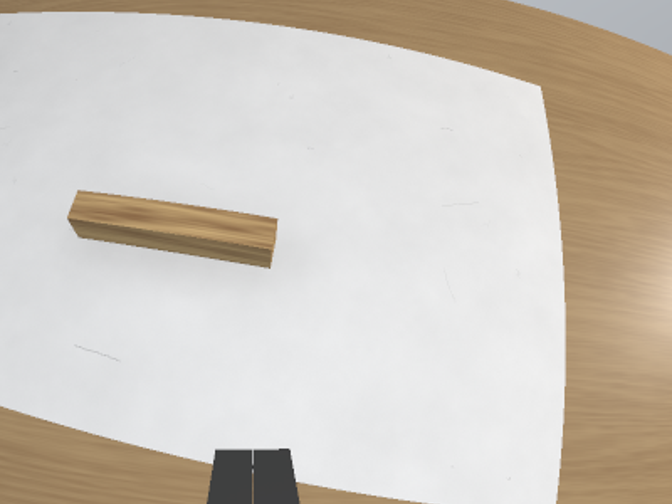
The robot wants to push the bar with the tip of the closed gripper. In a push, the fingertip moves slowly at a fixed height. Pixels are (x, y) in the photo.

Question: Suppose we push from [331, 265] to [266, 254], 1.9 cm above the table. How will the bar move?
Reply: It slides along with almost no turn.
